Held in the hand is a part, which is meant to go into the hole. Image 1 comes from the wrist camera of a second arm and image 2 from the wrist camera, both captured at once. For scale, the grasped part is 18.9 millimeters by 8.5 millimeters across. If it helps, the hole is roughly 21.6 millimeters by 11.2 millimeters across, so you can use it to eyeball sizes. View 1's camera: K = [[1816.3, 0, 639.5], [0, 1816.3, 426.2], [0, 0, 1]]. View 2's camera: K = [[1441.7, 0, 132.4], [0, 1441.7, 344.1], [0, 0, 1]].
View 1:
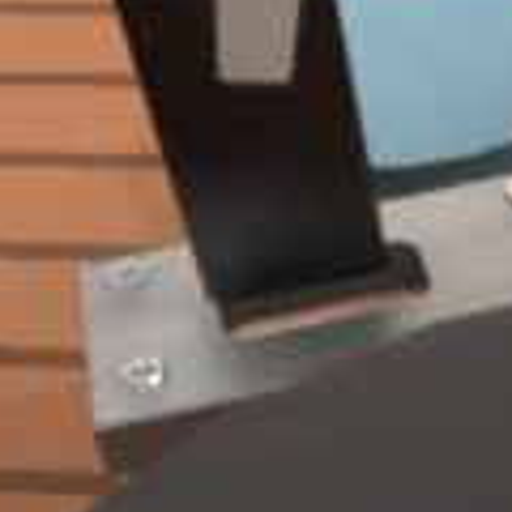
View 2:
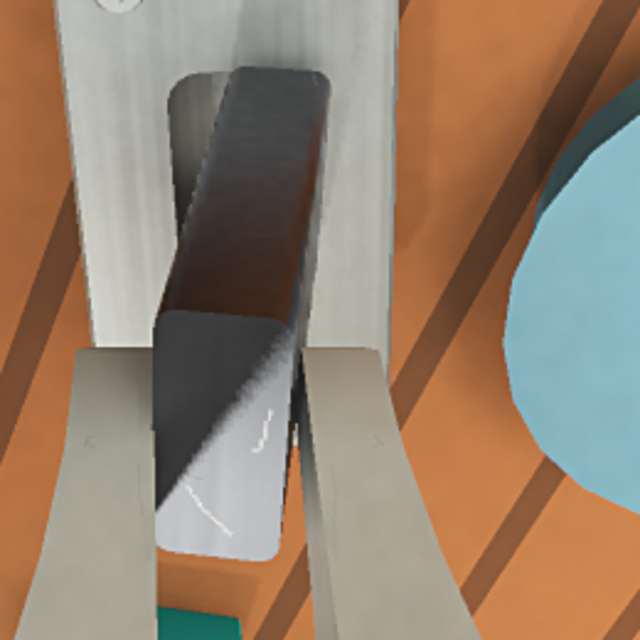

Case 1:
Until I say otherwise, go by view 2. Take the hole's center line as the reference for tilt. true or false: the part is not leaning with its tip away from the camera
false
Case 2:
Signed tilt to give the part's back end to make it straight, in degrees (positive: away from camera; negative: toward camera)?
+2°
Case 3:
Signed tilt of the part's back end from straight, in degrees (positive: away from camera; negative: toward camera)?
-2°
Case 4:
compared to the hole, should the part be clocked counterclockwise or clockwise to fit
counterclockwise
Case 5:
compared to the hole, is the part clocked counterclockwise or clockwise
clockwise
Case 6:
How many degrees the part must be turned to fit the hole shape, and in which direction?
5° counterclockwise
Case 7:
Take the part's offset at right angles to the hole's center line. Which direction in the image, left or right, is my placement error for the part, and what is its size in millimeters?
Right, 3.3 mm
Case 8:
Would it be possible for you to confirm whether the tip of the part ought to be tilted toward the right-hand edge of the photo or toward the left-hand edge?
It ought to be tilted toward the left-hand edge.
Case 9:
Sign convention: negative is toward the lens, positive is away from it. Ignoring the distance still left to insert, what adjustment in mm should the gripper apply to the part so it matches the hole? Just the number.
1.7
